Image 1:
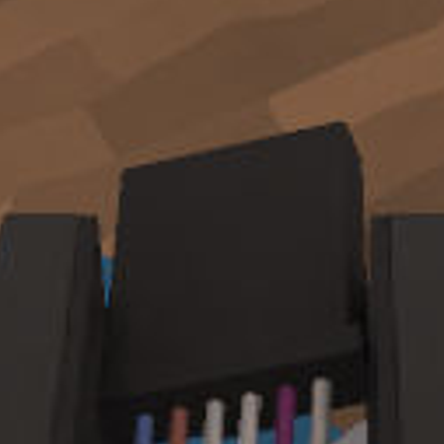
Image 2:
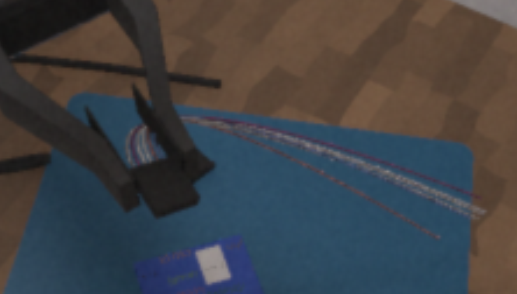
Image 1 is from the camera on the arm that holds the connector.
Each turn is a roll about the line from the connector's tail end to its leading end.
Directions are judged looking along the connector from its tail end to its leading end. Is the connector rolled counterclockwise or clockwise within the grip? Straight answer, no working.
Counterclockwise
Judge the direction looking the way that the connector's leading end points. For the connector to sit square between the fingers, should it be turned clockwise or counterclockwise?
Clockwise
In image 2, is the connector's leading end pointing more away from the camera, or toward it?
Toward
